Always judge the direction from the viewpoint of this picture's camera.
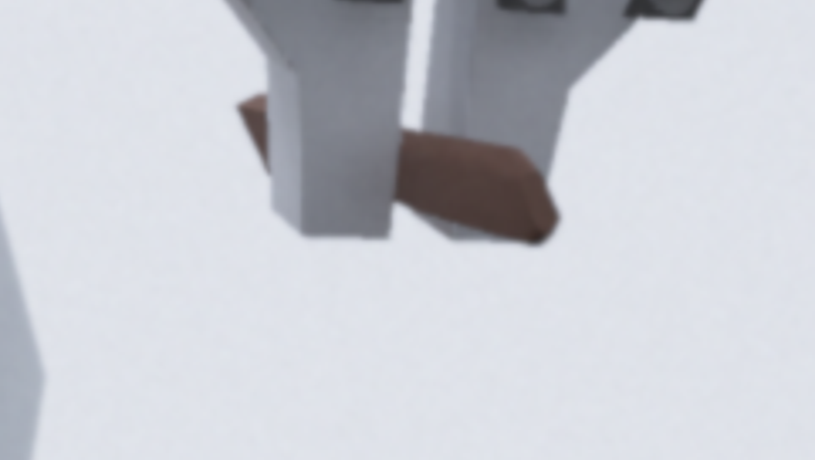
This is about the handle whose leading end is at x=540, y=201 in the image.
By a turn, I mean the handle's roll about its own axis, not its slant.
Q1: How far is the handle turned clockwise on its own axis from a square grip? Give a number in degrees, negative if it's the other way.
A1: -29

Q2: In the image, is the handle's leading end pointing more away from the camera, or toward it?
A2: toward

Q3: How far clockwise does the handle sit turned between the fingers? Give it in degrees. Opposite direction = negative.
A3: -29
